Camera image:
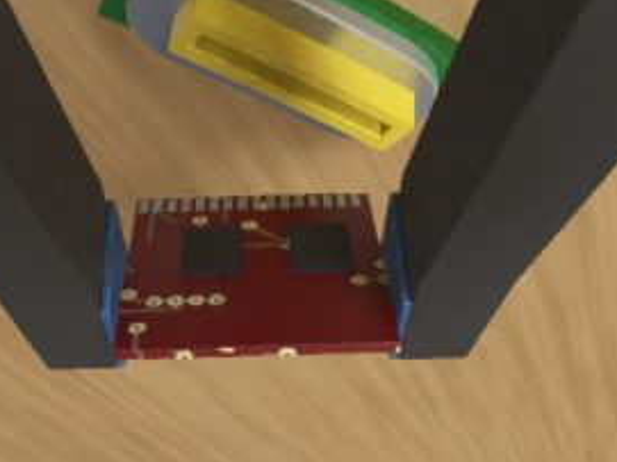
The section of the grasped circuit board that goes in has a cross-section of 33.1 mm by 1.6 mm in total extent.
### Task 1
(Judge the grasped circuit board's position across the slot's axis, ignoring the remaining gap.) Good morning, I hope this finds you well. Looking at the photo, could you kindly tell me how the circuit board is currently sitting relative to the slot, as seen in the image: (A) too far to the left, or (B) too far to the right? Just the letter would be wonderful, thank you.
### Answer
A
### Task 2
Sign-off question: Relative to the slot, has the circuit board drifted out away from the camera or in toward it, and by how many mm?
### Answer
Out away from the camera, 3 mm
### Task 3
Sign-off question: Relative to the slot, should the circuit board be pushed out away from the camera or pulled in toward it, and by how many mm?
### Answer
In toward the camera, 3 mm
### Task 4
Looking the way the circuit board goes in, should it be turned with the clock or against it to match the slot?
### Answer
With it
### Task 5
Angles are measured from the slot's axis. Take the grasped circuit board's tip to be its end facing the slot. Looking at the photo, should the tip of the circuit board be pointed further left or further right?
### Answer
It should be pointed further right.
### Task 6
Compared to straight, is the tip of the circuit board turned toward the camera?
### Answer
No
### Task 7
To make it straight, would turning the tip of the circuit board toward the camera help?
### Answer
Yes
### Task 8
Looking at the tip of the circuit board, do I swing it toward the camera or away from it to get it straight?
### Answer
Toward
